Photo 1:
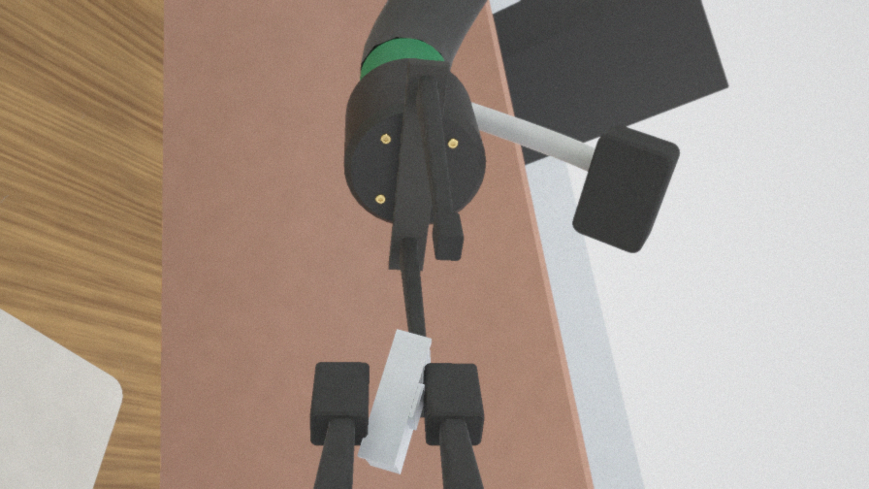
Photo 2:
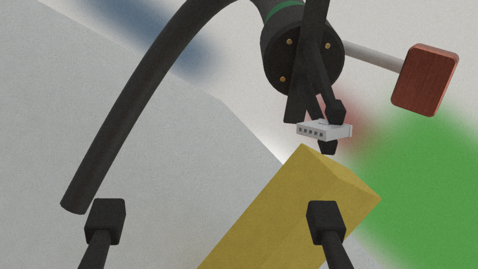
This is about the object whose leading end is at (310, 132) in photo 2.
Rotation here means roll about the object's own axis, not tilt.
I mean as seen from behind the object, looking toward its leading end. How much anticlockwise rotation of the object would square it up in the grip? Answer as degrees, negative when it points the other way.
16

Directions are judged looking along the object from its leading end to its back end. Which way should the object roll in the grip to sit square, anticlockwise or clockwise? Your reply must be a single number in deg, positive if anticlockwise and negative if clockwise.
-16

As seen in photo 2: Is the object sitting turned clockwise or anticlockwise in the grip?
anticlockwise
